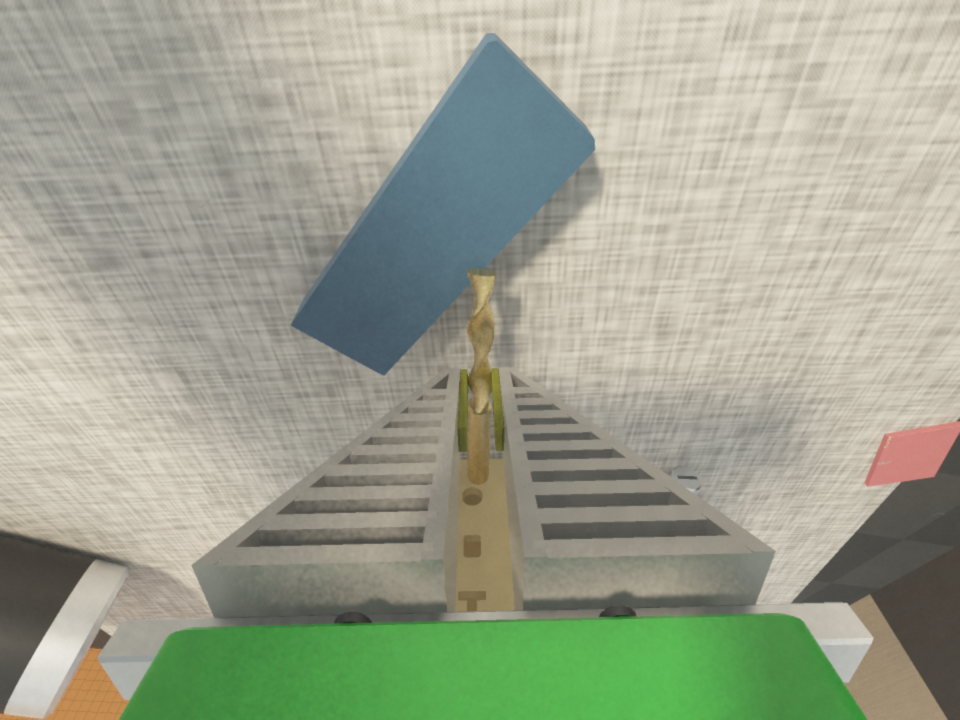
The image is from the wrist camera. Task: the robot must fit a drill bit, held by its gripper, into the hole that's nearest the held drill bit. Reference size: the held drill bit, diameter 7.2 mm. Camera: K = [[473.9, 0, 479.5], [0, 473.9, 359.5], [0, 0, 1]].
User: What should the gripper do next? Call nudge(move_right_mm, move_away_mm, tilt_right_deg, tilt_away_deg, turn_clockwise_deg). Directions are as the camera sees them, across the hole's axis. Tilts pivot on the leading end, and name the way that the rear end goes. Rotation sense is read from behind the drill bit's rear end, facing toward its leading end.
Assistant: nudge(-2.3, -1.3, -2, 0, 0)
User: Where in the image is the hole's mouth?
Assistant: (472, 496)
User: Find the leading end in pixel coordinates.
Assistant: (478, 477)
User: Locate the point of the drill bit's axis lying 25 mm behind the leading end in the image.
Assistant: (478, 428)
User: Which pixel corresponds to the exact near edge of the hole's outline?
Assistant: (472, 505)
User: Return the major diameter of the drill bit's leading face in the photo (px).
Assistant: 17
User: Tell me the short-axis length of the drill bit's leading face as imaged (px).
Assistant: 14
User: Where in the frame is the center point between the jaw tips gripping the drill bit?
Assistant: (479, 378)
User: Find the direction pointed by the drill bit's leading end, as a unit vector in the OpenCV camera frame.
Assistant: [-0.01, 0.75, 0.66]
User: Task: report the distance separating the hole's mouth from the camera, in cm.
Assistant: 17.3 cm
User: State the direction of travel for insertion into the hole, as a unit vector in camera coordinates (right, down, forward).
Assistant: [0.02, 0.76, 0.65]
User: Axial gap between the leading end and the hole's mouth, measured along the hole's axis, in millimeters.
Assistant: 9.3 mm
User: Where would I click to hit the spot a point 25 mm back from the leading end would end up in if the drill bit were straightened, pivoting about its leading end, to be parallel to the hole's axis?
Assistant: (476, 428)
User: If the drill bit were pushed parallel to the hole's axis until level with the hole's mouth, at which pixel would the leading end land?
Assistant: (478, 492)
